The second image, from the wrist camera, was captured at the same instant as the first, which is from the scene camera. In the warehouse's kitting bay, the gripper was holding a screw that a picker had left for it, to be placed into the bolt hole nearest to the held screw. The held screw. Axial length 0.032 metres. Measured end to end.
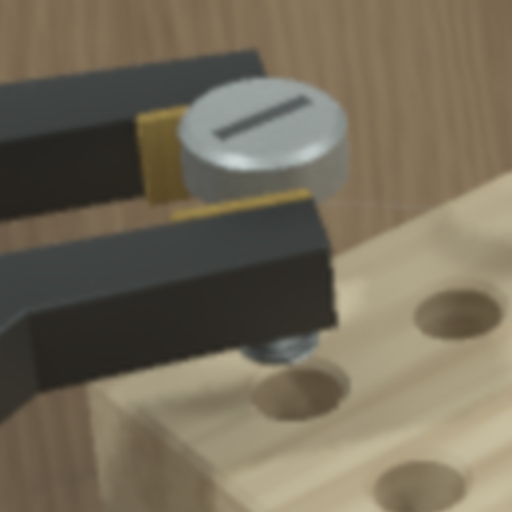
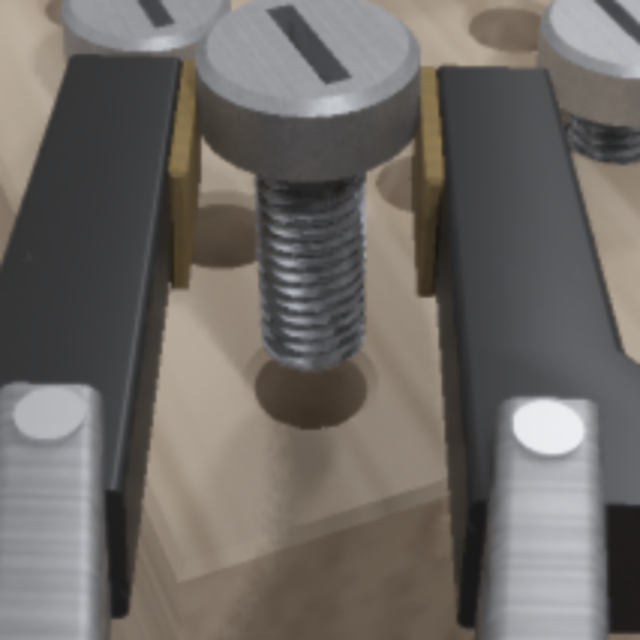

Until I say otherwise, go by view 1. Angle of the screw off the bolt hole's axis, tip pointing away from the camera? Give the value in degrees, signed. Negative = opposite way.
-3

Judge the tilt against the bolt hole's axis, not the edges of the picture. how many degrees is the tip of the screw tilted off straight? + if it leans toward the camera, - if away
+3°

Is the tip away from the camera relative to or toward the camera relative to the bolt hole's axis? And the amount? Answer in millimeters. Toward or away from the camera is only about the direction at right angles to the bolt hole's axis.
toward, 0.3 mm

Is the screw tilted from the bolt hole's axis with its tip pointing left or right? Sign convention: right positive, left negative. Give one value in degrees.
-2

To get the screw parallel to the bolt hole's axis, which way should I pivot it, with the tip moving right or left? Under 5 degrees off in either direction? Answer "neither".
neither

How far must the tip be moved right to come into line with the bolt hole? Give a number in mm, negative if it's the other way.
1.7

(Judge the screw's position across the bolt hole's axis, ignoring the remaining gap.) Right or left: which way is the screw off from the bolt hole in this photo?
It's off to the left.

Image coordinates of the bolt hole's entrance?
(296,388)

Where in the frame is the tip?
(278,345)

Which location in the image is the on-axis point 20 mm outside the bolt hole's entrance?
(283,254)

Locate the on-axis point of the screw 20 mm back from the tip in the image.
(268,205)

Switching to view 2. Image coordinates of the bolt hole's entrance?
(311,379)

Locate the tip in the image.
(313,337)

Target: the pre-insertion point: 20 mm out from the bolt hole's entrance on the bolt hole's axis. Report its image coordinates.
(316,215)

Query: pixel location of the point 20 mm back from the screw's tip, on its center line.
(309,160)

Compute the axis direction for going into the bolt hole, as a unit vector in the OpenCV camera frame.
[-0.03, 0.86, 0.52]

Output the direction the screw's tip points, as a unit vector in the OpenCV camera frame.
[0.01, 0.87, 0.49]

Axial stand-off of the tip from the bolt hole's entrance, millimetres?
6.9 mm

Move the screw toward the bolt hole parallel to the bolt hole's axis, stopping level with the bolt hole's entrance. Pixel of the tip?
(311,392)

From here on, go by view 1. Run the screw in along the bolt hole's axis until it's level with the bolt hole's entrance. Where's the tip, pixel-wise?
(282,391)
